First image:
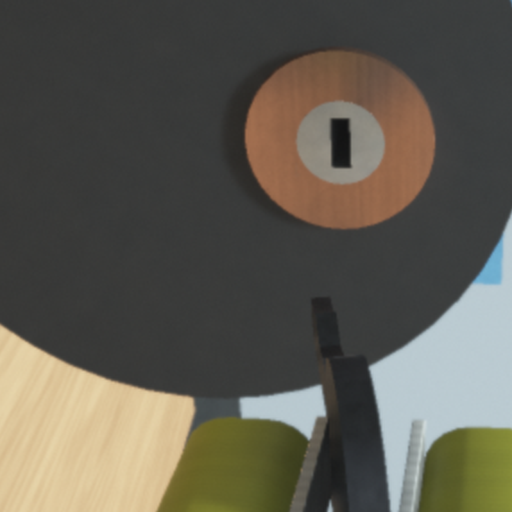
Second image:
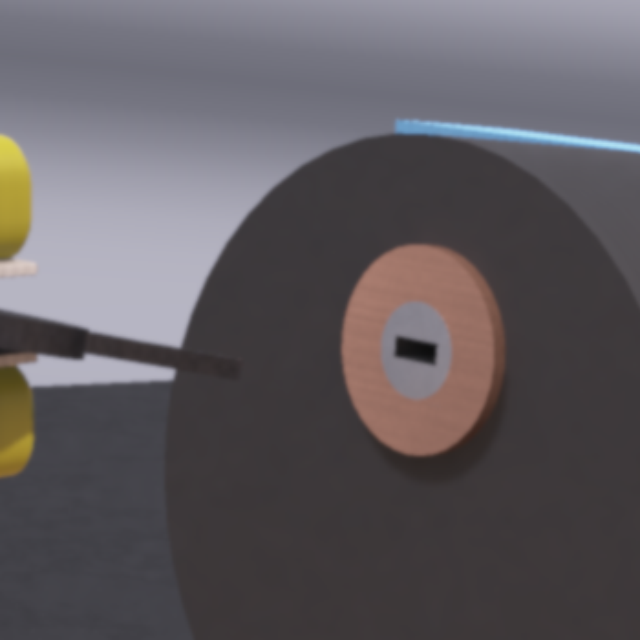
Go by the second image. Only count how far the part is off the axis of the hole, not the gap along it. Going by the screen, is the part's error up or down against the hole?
The error is down on the screen.

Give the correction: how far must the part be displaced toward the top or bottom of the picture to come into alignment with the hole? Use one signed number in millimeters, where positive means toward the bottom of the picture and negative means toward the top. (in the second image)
-2 mm

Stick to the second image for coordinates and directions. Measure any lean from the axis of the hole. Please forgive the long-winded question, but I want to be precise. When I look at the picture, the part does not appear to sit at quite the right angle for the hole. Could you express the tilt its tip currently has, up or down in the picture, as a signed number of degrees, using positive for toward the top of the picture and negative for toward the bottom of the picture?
-9°

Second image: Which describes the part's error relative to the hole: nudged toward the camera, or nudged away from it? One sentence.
It's nudged toward the camera.
